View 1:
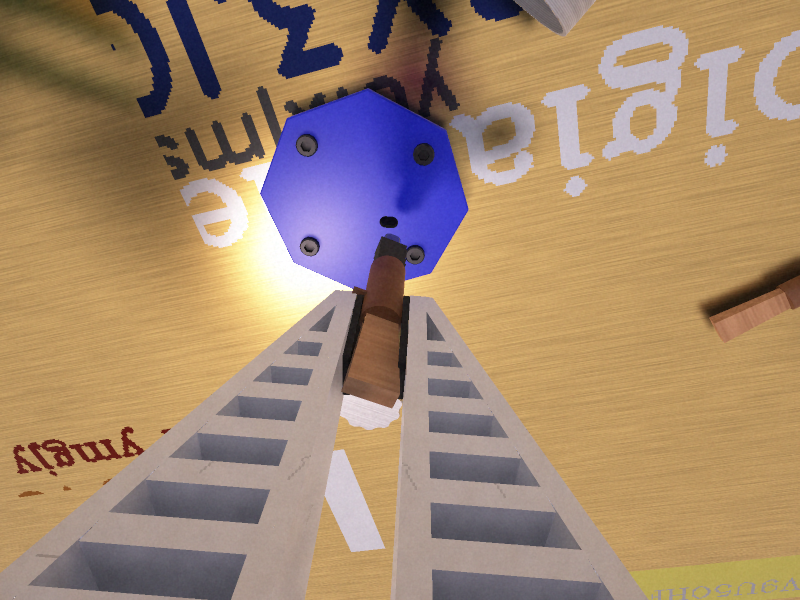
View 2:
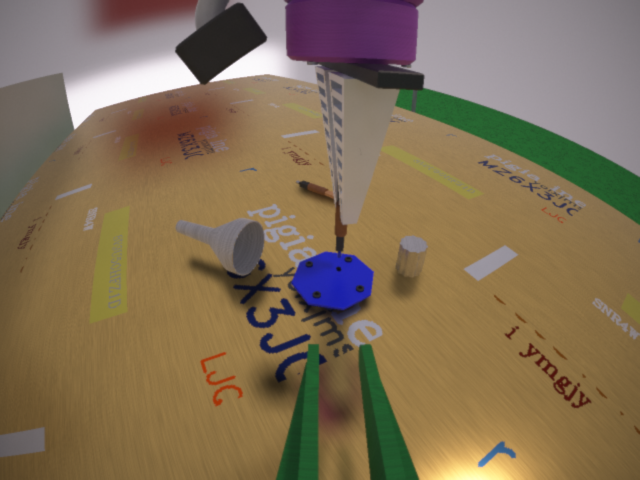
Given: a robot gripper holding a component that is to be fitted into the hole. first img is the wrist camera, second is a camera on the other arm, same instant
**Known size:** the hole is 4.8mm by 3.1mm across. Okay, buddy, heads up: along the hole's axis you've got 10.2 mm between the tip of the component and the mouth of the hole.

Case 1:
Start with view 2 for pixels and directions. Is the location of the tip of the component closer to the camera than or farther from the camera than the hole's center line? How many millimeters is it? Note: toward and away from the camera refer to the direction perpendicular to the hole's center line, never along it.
2 mm farther
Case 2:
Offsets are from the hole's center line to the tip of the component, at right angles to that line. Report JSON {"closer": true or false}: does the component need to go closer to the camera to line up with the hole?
{"closer": true}
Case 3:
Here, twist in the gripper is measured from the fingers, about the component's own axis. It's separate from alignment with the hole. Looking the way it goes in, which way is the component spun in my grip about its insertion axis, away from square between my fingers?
Clockwise
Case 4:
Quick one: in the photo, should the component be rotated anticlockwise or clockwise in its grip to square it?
It should be rotated anticlockwise in its grip.
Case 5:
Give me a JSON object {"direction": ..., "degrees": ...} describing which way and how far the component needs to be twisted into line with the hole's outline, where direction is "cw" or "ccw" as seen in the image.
{"direction": "ccw", "degrees": 18}
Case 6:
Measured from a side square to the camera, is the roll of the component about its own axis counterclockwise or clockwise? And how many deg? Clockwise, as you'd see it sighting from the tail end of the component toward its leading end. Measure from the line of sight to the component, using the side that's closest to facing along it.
Can't tell exactly from this view: somewhere between 40° clockwise and 17° counterclockwise. I'd look again from closer, or from another side.
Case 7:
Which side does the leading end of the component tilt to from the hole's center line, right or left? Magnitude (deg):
1° left
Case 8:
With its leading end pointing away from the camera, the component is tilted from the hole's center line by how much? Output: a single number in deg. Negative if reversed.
0
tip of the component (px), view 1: x=392, y=238
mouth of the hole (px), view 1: x=388, y=222
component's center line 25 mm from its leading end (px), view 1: x=385, y=286
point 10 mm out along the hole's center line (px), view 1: x=386, y=236
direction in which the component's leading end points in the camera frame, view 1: [0.04, -0.52, 0.85]
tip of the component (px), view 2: x=339, y=255
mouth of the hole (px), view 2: x=338, y=269
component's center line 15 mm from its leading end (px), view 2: x=340, y=237
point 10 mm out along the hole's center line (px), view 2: x=339, y=257
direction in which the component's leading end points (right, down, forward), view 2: [-0.01, 0.81, 0.59]
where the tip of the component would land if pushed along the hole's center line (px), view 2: x=338, y=267
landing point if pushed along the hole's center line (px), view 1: x=394, y=224
